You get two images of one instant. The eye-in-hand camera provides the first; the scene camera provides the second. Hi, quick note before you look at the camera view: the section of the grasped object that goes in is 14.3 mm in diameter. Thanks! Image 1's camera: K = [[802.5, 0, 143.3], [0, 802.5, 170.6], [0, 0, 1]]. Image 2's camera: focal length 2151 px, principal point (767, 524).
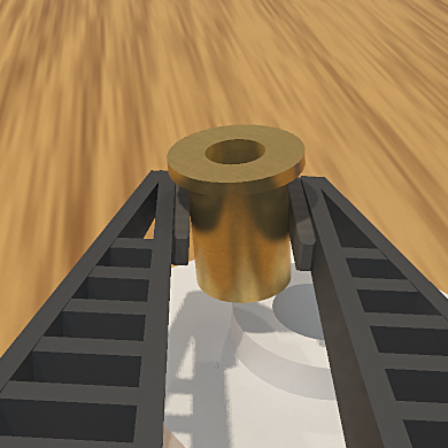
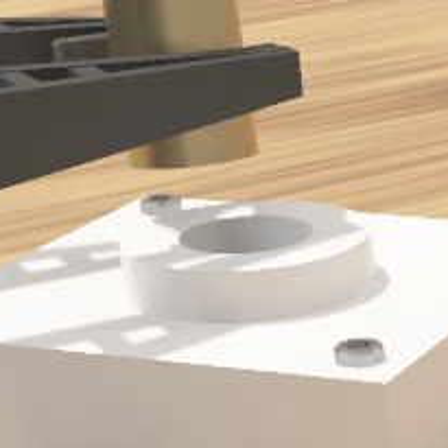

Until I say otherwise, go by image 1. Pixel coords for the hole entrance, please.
(319, 310)
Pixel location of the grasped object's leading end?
(243, 275)
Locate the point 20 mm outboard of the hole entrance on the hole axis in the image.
(335, 195)
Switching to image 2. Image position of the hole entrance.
(246, 234)
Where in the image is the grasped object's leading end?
(194, 158)
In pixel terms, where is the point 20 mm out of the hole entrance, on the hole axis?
(226, 51)
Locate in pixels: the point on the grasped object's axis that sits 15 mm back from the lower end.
(173, 22)
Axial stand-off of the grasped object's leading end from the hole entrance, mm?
5.9 mm
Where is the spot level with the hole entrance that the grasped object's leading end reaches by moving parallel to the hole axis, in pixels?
(200, 210)
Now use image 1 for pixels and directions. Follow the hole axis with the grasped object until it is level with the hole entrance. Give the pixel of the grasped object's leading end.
(240, 307)
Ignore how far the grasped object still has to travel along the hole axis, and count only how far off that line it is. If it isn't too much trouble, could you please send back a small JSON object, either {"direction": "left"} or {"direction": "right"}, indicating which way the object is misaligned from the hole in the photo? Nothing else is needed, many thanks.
{"direction": "left"}
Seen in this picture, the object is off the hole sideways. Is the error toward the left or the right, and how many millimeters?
Toward the left, 11.9 mm
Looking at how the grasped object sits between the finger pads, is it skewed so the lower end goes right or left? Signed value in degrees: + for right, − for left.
+7.3
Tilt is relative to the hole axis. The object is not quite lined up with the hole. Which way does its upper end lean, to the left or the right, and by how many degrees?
To the left, 7.3°
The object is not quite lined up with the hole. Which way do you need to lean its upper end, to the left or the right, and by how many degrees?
To the right, 7.3°
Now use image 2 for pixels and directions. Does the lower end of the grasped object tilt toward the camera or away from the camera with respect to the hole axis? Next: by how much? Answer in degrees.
Toward, 7.0 degrees
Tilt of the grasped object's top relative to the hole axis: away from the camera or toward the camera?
Away
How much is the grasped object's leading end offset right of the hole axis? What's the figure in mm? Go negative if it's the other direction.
-4.7
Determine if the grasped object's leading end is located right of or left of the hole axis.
Left
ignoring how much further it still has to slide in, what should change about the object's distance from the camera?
make it closer
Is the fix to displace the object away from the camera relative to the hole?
No
